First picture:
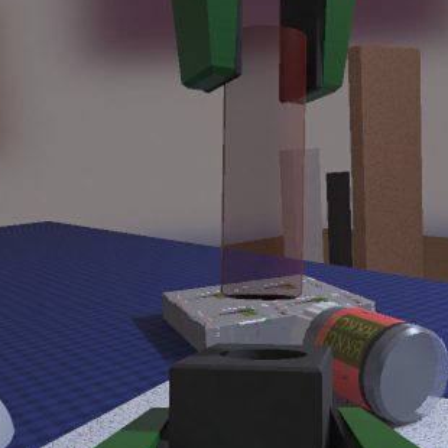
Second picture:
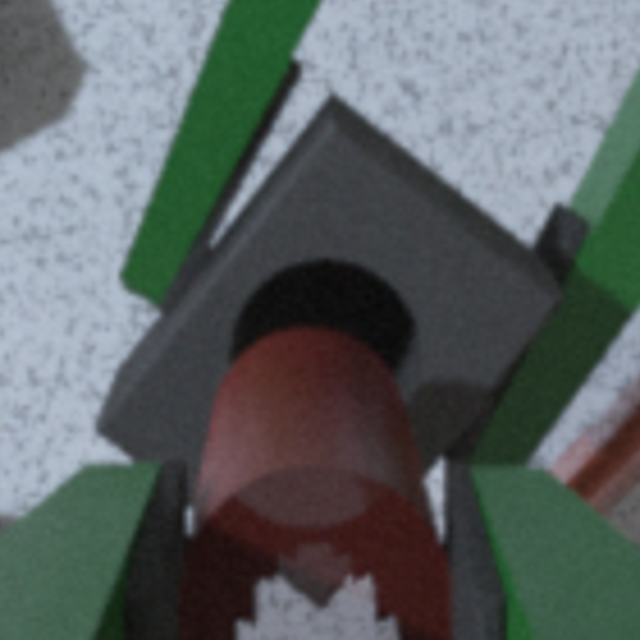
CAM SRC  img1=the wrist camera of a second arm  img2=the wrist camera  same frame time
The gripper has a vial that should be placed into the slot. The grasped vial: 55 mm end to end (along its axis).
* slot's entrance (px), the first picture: (263,353)
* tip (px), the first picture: (261,296)
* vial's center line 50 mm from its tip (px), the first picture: (265,64)
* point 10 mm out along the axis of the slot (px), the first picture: (263,305)
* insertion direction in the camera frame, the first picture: [0.00, 1.00, -0.04]
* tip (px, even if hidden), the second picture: (309,425)
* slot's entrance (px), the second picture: (325,355)
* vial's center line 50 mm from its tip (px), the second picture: (315,582)
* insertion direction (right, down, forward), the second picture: [0.03, 0.00, 1.00]
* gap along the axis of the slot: 11.7 mm
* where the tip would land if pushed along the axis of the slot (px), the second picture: (309,393)
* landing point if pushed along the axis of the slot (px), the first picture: (261,351)

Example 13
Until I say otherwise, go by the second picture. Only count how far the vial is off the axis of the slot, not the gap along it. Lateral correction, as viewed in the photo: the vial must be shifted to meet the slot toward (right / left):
Right

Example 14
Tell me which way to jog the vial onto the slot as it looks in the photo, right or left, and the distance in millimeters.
Right, 1.5 millimeters

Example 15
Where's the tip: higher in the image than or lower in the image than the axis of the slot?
lower

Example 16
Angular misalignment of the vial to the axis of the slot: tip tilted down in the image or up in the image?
down

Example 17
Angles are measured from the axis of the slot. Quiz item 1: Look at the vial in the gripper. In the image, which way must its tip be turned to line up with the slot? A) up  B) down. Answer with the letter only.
A

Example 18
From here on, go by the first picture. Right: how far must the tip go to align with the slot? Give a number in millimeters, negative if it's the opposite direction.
0.4
